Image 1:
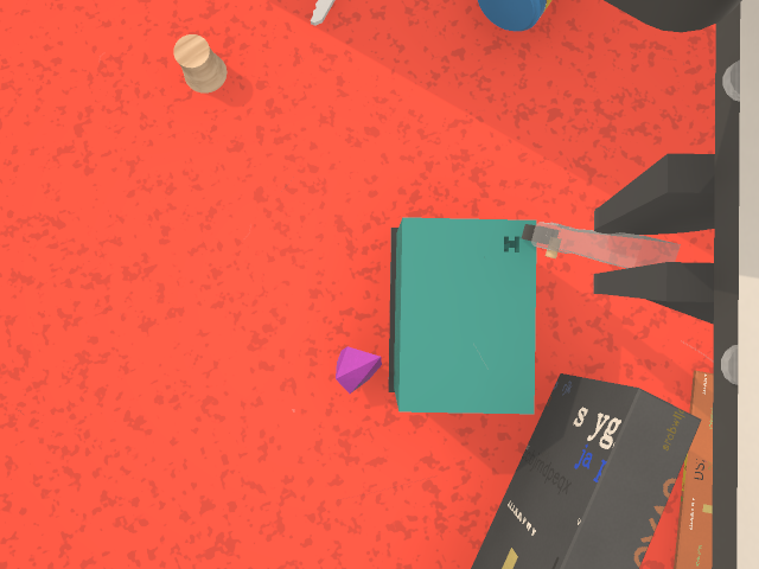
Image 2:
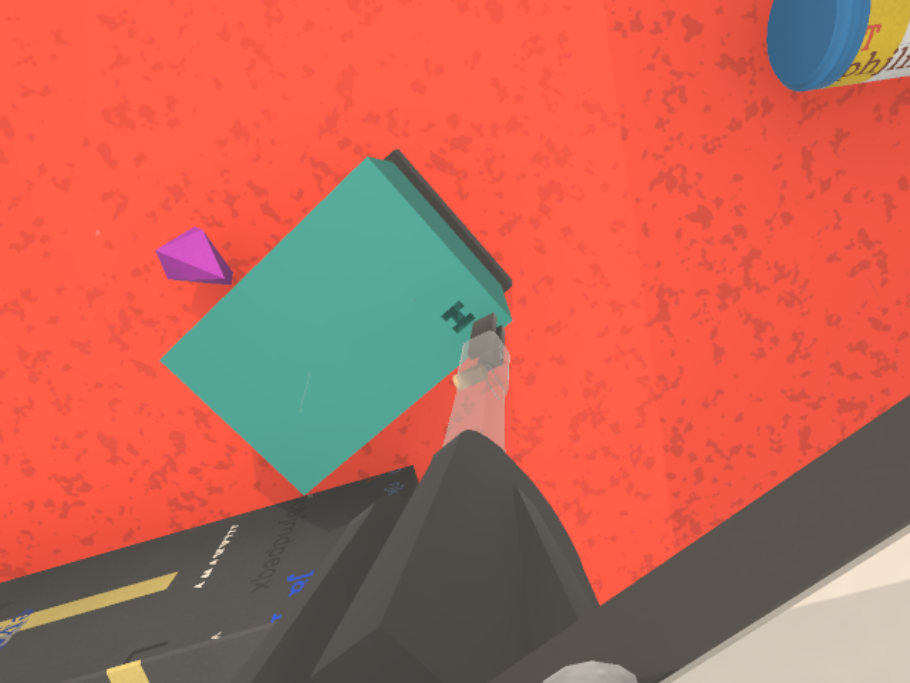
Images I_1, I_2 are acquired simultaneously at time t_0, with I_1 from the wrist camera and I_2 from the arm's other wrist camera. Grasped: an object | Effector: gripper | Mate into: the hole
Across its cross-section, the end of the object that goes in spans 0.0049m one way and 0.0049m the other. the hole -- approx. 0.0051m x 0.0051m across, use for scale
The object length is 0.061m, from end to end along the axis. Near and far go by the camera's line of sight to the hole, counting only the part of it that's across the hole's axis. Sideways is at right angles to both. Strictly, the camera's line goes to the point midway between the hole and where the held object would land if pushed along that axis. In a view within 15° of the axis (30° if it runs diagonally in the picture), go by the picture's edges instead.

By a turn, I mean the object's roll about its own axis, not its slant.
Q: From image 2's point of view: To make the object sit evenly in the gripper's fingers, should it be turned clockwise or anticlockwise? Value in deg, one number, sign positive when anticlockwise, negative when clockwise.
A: 11
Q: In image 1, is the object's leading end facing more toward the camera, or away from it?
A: Away
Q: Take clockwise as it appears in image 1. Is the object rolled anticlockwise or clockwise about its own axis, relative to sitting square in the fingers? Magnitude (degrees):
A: 11 deg clockwise
